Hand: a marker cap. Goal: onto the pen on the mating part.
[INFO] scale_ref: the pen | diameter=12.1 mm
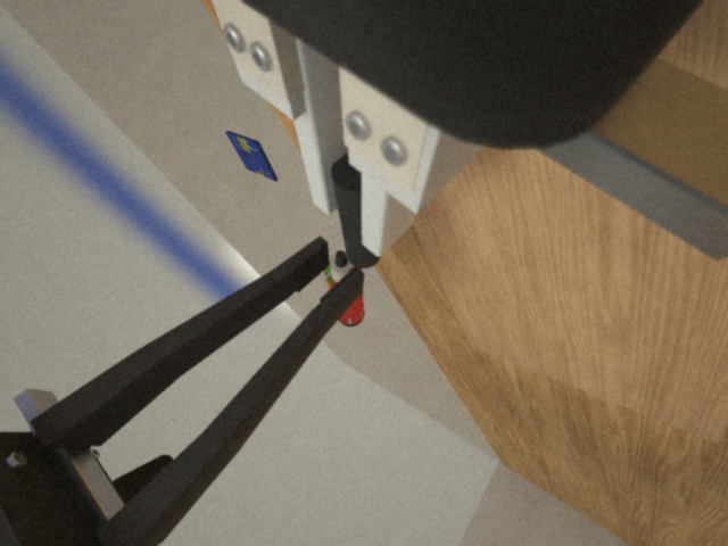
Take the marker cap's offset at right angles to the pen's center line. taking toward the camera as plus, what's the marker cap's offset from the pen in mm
+2 mm

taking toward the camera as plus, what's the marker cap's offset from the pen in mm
+2 mm

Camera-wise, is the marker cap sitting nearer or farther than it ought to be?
nearer

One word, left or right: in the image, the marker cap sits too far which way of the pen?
right

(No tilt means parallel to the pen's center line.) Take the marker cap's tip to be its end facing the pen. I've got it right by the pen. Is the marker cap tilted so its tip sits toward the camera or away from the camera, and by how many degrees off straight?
Tip toward the camera, 2°
